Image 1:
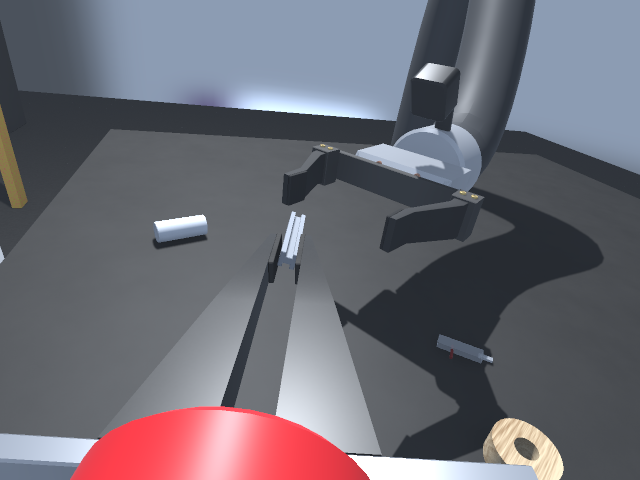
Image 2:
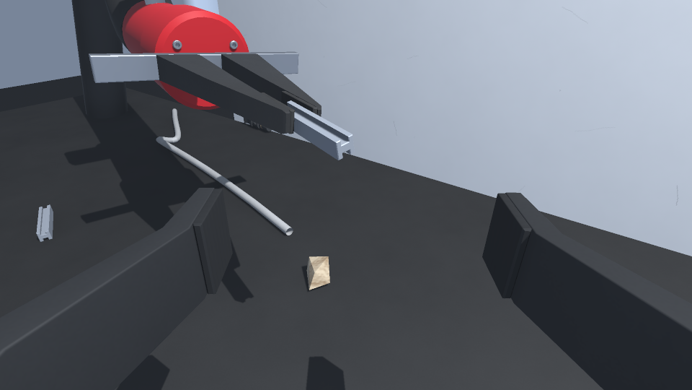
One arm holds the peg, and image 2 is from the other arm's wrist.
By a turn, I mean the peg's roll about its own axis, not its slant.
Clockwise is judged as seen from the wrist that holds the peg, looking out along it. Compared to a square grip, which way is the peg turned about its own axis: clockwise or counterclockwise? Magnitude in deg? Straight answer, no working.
clockwise, 15°

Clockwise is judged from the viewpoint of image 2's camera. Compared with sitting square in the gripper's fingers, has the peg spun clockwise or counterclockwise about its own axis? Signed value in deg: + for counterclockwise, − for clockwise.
+15

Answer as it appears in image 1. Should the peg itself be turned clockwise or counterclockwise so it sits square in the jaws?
counterclockwise
